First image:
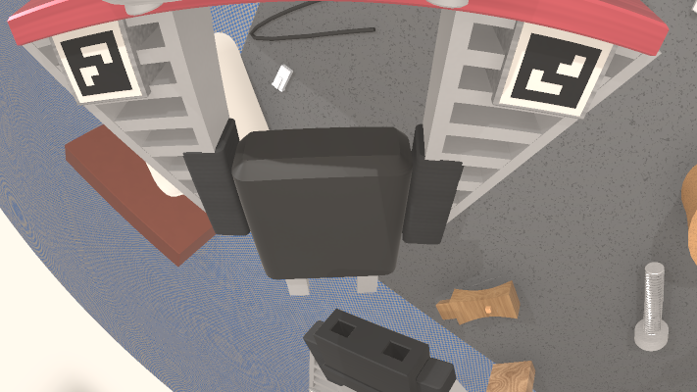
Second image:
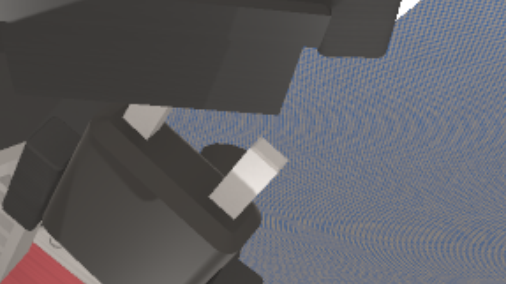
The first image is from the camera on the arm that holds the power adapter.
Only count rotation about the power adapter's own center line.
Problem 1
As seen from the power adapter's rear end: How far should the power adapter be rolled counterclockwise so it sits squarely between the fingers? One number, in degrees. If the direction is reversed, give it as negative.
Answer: -6
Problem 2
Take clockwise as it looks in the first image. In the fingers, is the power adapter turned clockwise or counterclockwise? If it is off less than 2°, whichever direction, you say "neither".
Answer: Counterclockwise
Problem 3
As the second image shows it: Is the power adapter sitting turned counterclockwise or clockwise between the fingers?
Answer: Clockwise
